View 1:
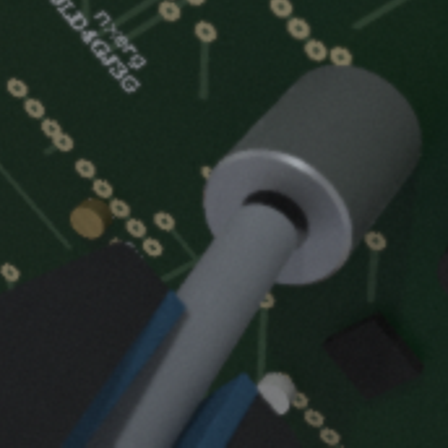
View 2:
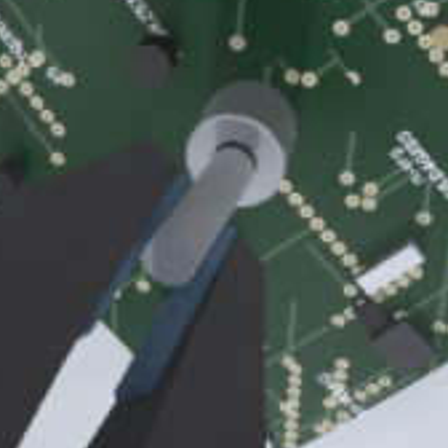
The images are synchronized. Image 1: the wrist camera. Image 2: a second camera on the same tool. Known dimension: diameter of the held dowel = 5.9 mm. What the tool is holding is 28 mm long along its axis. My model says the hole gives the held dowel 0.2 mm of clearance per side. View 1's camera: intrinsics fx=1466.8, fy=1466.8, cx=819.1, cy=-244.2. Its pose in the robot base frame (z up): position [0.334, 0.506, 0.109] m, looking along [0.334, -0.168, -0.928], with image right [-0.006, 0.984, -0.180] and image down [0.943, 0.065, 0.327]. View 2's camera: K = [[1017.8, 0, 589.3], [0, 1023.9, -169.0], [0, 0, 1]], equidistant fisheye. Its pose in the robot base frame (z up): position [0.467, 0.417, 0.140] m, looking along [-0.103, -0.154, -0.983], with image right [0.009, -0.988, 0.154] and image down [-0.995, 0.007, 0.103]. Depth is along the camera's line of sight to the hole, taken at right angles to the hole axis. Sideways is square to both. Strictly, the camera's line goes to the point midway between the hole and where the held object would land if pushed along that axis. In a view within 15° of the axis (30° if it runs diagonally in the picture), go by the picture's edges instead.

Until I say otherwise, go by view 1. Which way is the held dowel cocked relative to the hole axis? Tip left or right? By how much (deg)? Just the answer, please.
Left, 5 degrees
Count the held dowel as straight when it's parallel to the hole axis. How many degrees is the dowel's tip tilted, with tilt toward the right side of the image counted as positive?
-5°
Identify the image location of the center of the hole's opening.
(274, 221)
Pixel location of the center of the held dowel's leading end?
(262, 233)
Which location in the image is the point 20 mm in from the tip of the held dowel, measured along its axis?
(131, 430)
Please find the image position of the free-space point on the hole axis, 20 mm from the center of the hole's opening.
(125, 397)
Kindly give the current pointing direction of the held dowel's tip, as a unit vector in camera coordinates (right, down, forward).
[0.11, -0.39, 0.92]
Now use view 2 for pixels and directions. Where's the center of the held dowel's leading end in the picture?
(232, 168)
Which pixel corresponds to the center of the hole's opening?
(234, 162)
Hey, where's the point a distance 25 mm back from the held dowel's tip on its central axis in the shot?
(176, 250)
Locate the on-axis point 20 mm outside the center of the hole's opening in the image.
(205, 233)
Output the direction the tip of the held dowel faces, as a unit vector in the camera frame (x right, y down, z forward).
[-0.08, -0.04, 1.00]
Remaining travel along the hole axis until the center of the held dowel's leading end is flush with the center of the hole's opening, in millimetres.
1.7 mm
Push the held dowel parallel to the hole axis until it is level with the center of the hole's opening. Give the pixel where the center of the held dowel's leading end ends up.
(235, 163)
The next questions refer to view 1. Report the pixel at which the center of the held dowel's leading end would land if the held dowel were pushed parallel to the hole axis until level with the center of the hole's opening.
(273, 220)
